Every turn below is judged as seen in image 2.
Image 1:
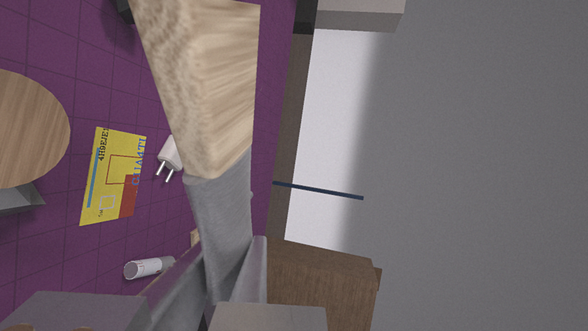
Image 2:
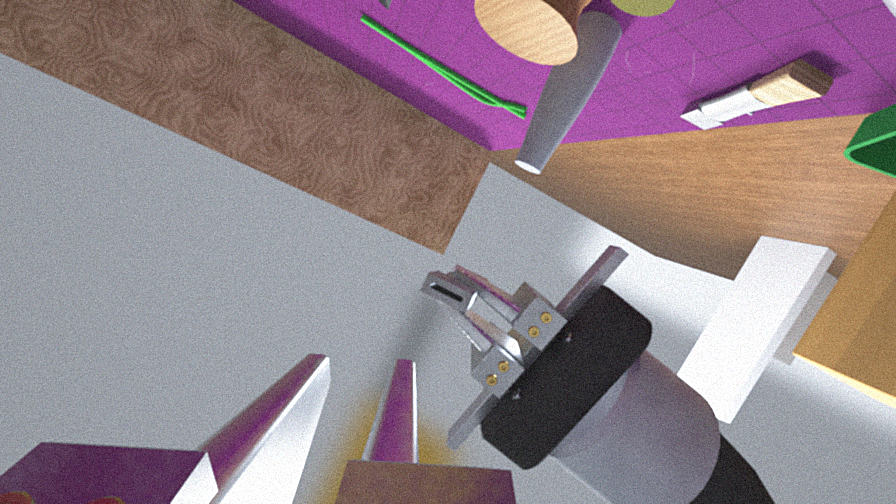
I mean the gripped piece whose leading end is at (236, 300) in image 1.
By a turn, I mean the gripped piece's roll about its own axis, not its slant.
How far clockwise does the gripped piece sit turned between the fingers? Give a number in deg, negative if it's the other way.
-14
